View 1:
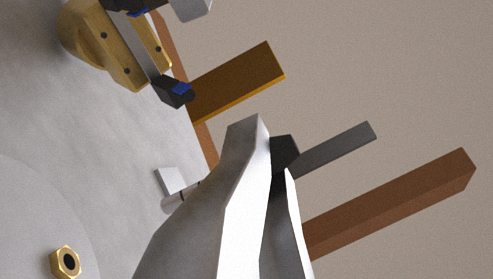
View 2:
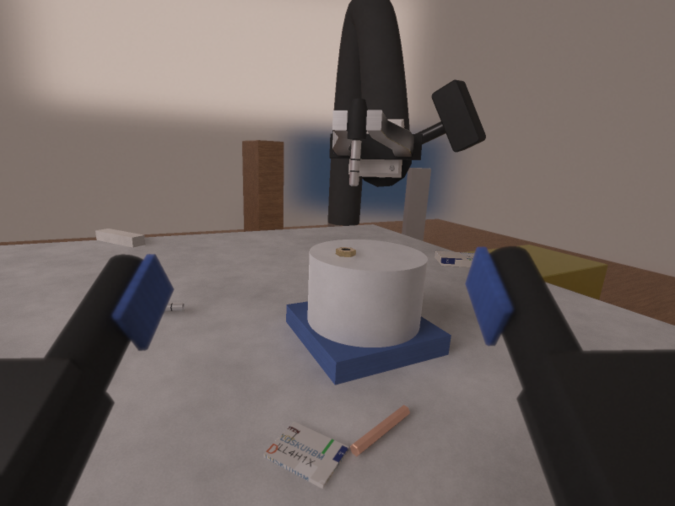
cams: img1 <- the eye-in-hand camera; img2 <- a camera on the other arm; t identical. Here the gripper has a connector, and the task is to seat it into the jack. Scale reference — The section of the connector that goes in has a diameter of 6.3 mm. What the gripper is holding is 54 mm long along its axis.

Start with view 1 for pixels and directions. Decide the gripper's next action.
Shift the connector 2 mm down in the image and 2 mm away from the camera. Then slide it straight in.
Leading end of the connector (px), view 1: (163, 208)
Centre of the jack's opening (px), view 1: (69, 261)
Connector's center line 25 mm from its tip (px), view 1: (222, 179)
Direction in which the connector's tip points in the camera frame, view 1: [-0.88, 0.44, 0.16]
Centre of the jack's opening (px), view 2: (345, 249)
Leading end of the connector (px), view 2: (353, 185)
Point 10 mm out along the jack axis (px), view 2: (346, 235)
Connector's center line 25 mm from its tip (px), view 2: (356, 147)
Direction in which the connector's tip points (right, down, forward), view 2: [-0.05, 0.97, 0.23]
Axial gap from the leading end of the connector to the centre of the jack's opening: 44 mm
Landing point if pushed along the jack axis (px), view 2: (350, 249)
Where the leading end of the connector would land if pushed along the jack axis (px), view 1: (64, 258)
